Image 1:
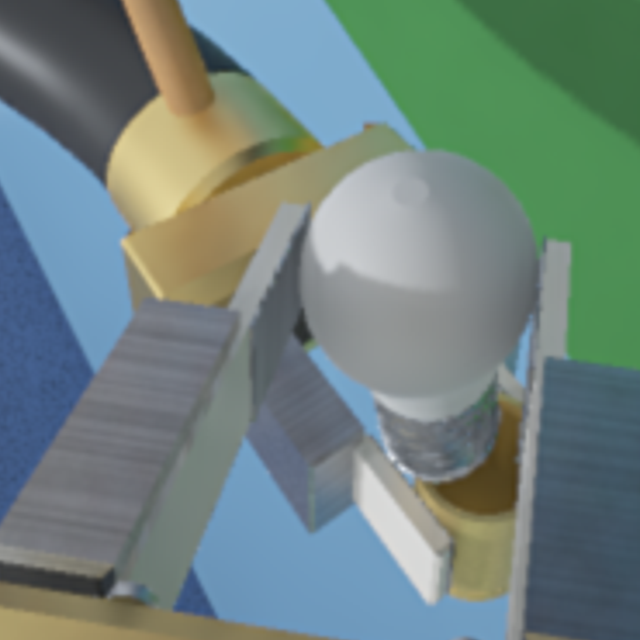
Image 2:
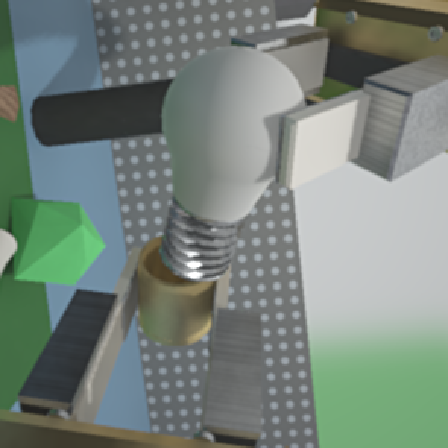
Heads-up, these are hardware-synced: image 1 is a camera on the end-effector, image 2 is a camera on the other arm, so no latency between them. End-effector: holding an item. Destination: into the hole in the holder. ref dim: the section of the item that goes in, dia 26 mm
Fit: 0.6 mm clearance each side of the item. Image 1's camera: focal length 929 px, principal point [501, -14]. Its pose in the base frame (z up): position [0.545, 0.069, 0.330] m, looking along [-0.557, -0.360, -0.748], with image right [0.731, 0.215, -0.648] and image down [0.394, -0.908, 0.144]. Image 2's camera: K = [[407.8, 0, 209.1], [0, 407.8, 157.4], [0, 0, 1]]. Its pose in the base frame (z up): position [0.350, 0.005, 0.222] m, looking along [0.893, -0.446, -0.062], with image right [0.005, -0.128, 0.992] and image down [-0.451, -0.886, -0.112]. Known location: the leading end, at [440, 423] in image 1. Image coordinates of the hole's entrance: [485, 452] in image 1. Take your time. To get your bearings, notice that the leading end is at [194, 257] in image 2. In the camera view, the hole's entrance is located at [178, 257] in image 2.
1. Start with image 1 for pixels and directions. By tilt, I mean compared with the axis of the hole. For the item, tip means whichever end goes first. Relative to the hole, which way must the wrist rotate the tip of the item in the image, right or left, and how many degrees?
Left, 6 degrees
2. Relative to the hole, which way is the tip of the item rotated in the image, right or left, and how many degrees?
Right, 6 degrees
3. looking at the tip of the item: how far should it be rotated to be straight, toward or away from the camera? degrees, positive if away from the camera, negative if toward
-7°
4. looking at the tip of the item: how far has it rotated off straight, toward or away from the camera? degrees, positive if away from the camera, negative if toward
+7°
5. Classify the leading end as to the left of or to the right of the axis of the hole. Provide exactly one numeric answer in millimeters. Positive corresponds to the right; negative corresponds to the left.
-10.1
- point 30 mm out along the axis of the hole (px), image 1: [495, 361]
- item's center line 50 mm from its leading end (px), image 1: [422, 281]
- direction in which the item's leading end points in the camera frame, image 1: [0.03, 0.80, 0.60]
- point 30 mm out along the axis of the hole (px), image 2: [182, 190]
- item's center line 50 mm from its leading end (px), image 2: [230, 130]
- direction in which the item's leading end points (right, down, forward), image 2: [-0.23, 0.87, 0.44]
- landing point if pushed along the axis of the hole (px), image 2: [193, 273]
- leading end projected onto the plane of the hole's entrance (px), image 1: [439, 445]
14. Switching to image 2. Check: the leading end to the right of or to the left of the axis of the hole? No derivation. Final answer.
right
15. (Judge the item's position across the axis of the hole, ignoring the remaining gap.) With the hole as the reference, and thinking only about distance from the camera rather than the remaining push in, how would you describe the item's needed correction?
Further from the camera
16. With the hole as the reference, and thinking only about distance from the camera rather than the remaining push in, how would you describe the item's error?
Closer to the camera than the target
